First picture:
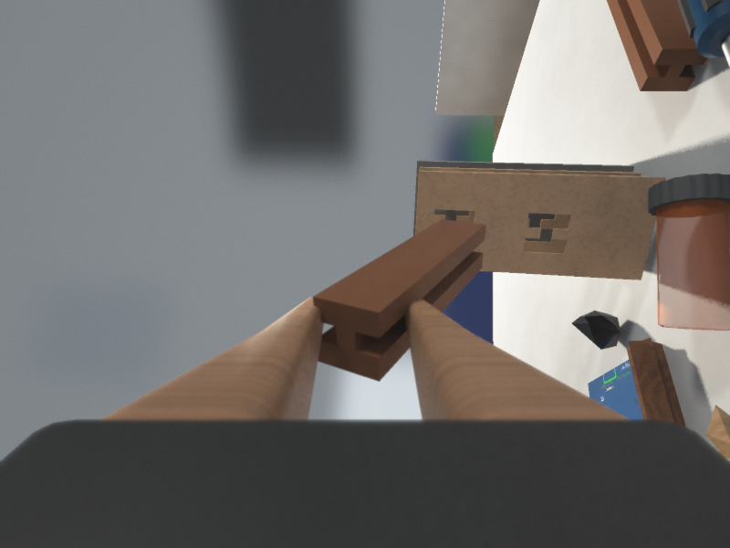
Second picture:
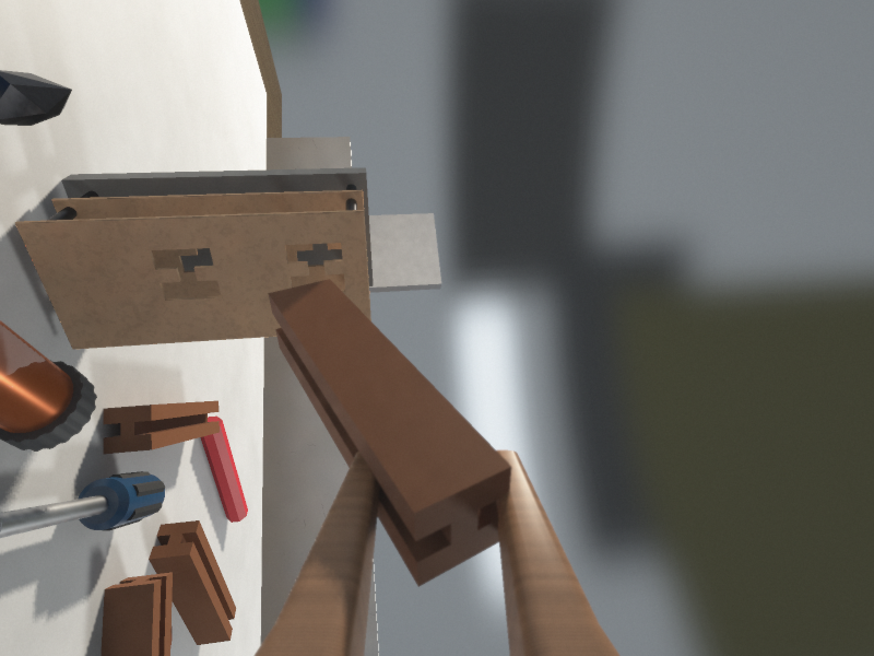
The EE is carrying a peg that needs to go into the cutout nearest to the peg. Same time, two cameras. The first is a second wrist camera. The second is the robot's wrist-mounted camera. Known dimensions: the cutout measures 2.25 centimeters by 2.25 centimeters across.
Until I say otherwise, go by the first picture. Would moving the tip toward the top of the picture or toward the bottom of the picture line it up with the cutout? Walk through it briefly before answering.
Tip at (461, 243), cutout at (453, 229)
Gap along the axis ≈ 35.2 mm
Pushed straight in, it lands at (456, 228)
Its miss has a component of 1.5 px toward the top of the picture
Scale that way ≈ 1.71 px/mm
Offset = 1.5 / 1.71 = 0.9 mm
=> down
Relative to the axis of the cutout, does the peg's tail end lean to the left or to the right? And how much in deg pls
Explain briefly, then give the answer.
Tip at (461, 243)
50 mm back along its center line: (422, 276)
If it were straight, that would be at (471, 275)
The difference has a component of 49.0 px to the left
At about 2.6 px/mm, that's 49.0 / 2.6 = 18.8 mm
Its tail end leans asin(18.8 / 50) = 22° that way, so its tip points to the right
=> left, 22 deg
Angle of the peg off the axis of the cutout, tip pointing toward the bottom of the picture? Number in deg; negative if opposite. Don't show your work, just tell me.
-3
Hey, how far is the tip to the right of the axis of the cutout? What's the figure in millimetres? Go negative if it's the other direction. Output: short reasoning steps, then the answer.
Tip at (461, 243), cutout at (453, 229)
Gap along the axis ≈ 35.2 mm
Pushed straight in, it lands at (456, 228)
Its miss has a component of 3.7 px to the right
Scale that way ≈ 1.77 px/mm
Offset = 3.7 / 1.77 = 2.1 mm
=> 2.1
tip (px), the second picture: (304, 313)
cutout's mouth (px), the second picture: (316, 268)
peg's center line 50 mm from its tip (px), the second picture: (357, 384)
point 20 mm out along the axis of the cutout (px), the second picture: (313, 291)
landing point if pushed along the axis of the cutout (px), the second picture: (311, 271)
